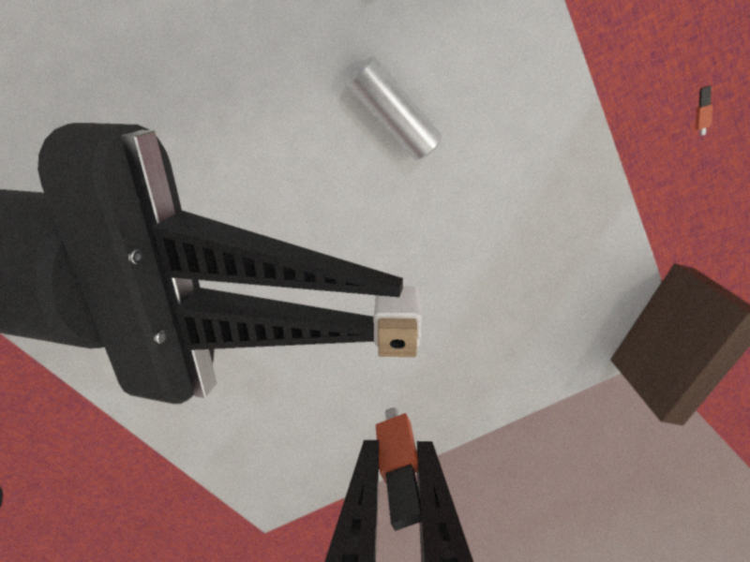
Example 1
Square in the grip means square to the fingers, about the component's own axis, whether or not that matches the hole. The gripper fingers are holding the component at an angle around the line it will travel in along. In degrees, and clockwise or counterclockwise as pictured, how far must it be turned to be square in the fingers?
23 degrees, clockwise
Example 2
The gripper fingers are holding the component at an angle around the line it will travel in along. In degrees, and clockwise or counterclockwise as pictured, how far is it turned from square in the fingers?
23 degrees, counterclockwise
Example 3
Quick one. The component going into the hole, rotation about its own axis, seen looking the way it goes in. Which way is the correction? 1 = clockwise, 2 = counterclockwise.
1
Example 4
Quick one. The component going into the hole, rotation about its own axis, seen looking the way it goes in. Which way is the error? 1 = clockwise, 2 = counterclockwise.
2
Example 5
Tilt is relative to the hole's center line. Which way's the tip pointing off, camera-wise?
Away from the camera.
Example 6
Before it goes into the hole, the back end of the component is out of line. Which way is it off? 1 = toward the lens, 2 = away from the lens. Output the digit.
1
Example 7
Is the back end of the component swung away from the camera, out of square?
No
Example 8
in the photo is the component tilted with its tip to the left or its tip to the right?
left
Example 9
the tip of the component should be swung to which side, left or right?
right
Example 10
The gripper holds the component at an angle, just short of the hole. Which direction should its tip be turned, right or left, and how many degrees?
Right, 6 degrees
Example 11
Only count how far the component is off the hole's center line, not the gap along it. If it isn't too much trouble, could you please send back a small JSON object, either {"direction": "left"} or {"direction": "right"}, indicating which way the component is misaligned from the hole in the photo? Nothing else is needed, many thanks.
{"direction": "left"}
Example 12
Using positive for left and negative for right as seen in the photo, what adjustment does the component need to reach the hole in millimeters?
-2 mm
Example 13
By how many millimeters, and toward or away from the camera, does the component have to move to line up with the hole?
12 mm toward the camera.
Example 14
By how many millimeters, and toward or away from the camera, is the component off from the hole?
12 mm away from the camera.
